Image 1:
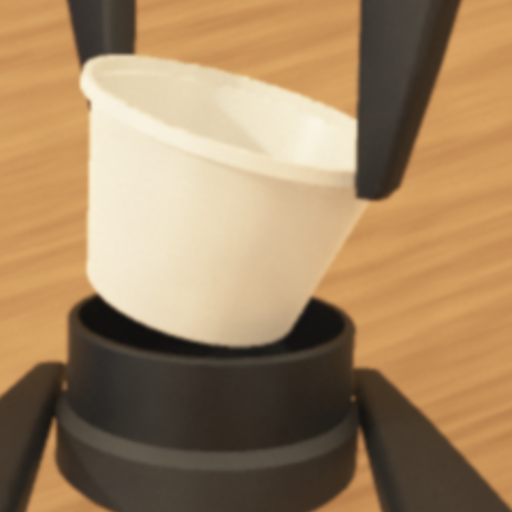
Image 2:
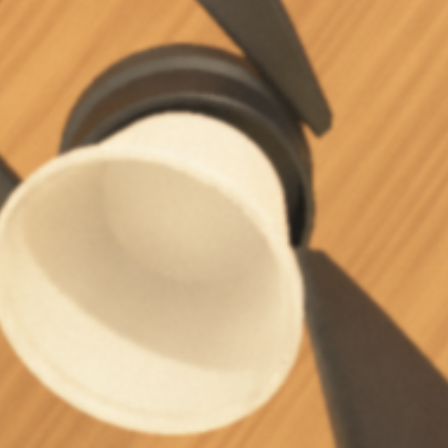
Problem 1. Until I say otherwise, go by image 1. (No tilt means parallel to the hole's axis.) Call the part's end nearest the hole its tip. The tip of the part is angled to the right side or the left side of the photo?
It is angled to the left side.

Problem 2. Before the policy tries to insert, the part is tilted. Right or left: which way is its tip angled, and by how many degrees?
Left, 13 degrees

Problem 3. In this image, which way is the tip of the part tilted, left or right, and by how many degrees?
Left, 13 degrees

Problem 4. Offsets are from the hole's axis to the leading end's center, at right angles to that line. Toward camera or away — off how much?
3.3 mm toward the camera.

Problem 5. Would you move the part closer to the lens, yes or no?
No

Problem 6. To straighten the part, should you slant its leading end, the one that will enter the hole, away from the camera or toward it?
toward

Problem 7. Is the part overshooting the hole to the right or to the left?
left

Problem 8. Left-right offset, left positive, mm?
3.3 mm
